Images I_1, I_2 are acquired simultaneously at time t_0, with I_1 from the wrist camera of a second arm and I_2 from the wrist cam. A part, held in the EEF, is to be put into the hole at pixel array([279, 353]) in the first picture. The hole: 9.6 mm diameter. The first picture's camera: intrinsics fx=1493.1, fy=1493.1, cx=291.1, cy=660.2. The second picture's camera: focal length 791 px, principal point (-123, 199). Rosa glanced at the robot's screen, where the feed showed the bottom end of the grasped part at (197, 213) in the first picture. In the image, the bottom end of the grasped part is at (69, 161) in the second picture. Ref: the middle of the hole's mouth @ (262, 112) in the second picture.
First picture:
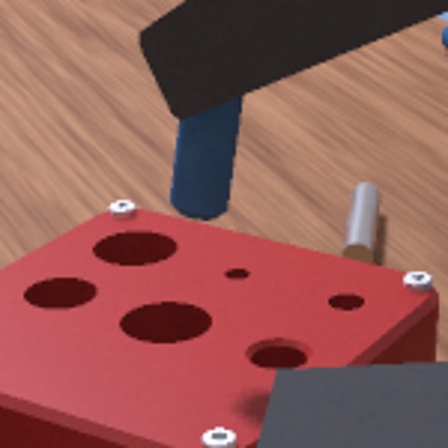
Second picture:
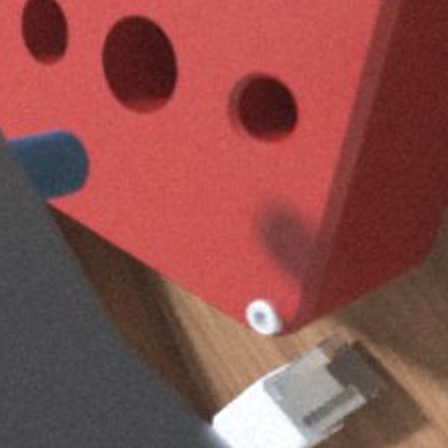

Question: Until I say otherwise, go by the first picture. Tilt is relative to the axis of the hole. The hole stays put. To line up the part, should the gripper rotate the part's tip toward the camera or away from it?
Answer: Rotate the tip 4° away from the camera.
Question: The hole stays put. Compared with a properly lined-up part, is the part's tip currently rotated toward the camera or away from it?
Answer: The tip is rotated 4° toward the camera.
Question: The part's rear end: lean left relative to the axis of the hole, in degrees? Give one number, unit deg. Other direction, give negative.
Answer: -10
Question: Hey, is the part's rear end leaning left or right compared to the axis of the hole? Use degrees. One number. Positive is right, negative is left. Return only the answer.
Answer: 10
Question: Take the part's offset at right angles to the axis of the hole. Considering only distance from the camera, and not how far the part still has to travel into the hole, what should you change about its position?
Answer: Move it closer to the camera
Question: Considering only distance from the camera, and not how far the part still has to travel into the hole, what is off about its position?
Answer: It is too far from the camera
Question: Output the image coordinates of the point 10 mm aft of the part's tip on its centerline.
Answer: (205, 150)
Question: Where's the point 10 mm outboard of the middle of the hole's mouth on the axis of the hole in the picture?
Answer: (278, 298)
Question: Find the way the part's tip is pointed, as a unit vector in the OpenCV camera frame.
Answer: [-0.16, 0.82, 0.55]
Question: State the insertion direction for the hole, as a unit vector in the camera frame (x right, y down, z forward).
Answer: [0.00, 0.78, 0.62]
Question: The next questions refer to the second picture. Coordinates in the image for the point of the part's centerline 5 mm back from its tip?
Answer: (45, 166)
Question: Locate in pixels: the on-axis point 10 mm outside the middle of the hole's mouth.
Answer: (212, 130)
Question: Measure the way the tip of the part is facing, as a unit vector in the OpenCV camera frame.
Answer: [0.81, -0.18, 0.55]
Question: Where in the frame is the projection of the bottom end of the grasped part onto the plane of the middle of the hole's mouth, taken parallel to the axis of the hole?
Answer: (189, 120)
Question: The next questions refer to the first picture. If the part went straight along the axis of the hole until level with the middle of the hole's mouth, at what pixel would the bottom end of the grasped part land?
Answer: (203, 350)
